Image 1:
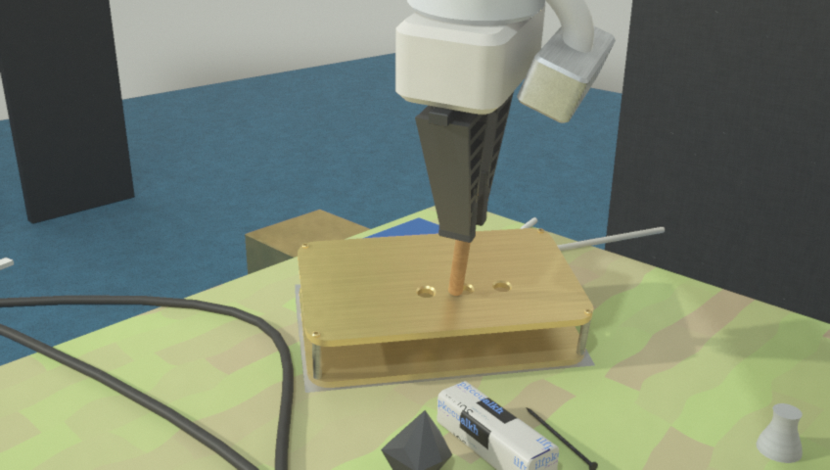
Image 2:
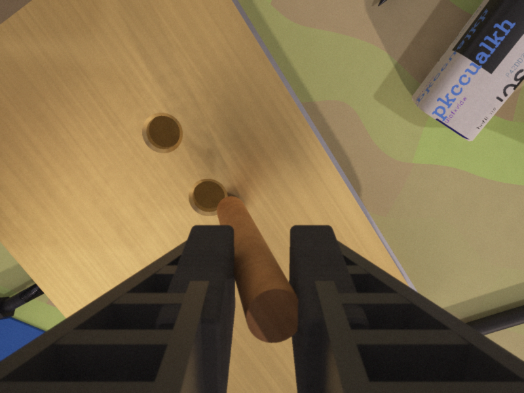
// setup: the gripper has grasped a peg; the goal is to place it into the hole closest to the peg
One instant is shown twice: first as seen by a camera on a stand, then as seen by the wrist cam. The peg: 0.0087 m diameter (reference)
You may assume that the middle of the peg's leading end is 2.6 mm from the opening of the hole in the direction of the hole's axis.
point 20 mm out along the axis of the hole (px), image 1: [466, 261]
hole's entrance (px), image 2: [208, 197]
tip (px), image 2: [231, 210]
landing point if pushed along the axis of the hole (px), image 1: [455, 293]
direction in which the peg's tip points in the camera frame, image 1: [-0.07, 0.74, 0.67]
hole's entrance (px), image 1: [464, 288]
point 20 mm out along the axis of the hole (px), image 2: [200, 219]
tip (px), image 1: [455, 290]
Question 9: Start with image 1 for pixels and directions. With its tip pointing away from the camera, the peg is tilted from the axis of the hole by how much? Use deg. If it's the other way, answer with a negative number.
10
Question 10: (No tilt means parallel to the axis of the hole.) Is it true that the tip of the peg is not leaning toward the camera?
Yes
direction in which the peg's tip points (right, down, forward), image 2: [-0.15, -0.18, 0.97]
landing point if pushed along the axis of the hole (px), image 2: [231, 207]
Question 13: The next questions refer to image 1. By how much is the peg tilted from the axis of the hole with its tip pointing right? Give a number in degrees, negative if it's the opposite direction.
-3
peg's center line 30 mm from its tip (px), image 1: [461, 253]
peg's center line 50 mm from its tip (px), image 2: [253, 263]
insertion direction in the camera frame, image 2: [0.00, -0.28, 0.96]
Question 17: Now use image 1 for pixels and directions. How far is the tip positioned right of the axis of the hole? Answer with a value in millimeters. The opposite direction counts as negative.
-5.1
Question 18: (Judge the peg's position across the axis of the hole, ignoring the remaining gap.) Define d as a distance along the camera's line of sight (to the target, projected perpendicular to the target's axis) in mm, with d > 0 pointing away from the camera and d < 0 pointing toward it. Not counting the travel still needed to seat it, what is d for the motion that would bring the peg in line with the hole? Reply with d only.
5.8
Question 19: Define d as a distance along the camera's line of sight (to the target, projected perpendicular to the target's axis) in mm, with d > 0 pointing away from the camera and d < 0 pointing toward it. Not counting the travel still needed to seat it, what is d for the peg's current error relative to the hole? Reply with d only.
-5.8
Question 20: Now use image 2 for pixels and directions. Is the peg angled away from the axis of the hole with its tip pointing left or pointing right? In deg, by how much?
left, 7°
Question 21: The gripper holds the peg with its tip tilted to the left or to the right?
The tip is tilted to the left.
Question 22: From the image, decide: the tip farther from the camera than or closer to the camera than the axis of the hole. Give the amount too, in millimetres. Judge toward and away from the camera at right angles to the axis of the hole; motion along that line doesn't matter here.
farther, 1.1 mm
